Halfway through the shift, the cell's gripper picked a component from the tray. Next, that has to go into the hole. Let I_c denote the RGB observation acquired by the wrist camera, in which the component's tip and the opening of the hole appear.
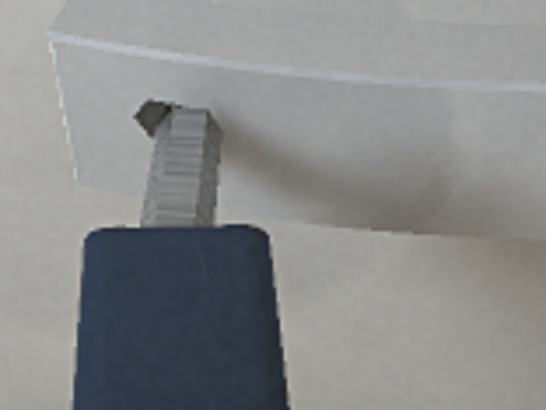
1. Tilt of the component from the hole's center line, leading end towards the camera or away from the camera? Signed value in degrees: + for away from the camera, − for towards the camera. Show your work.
If it were straight, the component would be seen about 50° from end-on
It's seen about 39° from end-on
Its back end leans 50 - 39 = 11° towards the camera, so its leading end points away from the camera
Answer: 11

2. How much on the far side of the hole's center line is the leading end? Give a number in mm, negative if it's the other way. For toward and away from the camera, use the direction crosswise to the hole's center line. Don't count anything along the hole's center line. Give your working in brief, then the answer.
Leading end at (190, 126), hole at (165, 122)
Gap along the axis ≈ 0.8 mm
Pushed straight in, it lands at (192, 121)
Its miss has a component of 9.8 px towards the camera
Scale that way ≈ 5.71 px/mm
Offset = 9.8 / 5.71 = 1.7 mm
Answer: -1.7

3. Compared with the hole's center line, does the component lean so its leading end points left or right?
Left
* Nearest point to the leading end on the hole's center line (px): (163, 127)
